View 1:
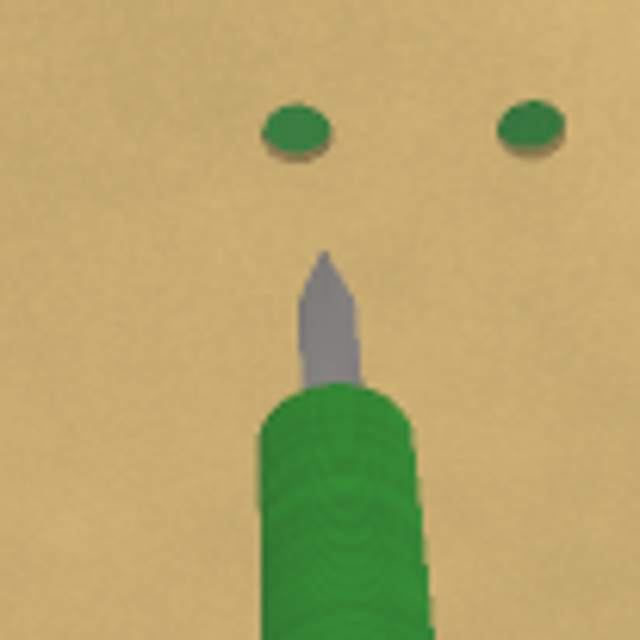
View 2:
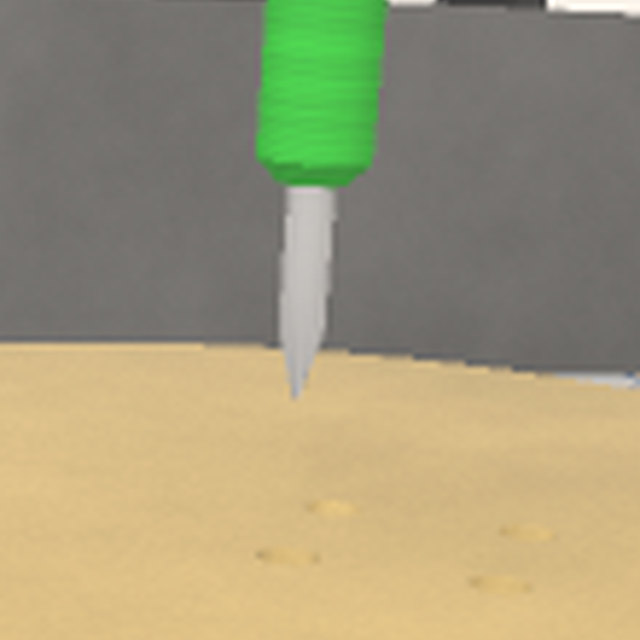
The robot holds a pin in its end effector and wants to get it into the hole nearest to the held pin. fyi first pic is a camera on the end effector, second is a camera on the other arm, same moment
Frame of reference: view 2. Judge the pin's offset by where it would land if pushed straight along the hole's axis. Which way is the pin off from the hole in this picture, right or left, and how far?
Left, 4 mm
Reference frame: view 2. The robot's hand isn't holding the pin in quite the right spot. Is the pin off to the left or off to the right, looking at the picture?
It's off to the left.
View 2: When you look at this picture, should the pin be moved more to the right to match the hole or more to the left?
right
